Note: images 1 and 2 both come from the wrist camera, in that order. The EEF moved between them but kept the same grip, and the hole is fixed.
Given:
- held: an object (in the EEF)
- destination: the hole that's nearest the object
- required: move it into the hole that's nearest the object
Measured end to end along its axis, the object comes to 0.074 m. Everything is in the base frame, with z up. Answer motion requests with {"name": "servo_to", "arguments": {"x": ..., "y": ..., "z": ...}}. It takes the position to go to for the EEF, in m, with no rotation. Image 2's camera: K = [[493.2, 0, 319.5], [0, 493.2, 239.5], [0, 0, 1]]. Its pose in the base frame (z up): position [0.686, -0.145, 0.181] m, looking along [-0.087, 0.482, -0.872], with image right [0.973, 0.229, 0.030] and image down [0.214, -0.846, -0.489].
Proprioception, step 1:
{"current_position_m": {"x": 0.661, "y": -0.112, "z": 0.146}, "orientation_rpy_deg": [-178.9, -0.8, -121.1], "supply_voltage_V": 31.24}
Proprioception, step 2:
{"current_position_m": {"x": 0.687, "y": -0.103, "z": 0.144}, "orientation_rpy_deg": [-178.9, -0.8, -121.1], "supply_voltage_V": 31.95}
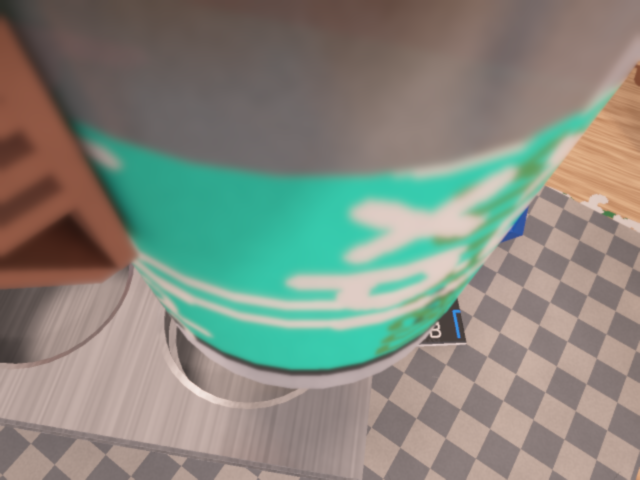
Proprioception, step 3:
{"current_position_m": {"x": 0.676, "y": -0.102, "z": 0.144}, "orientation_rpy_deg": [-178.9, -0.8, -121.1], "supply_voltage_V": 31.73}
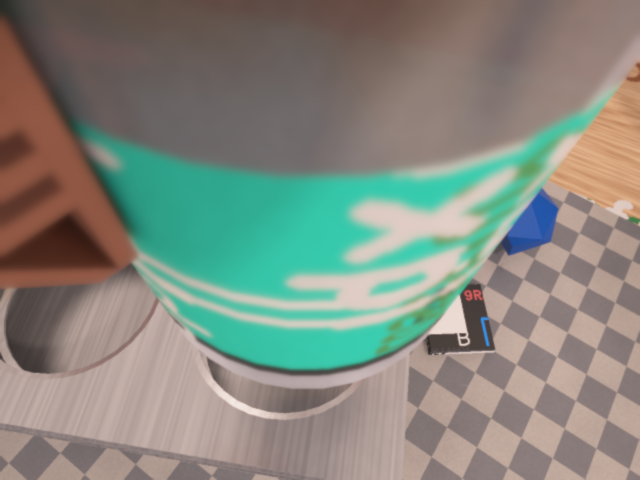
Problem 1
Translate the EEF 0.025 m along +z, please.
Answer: {"name": "servo_to", "arguments": {"x": 0.676, "y": -0.102, "z": 0.169}}

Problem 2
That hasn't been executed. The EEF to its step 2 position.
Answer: {"name": "servo_to", "arguments": {"x": 0.687, "y": -0.103, "z": 0.144}}
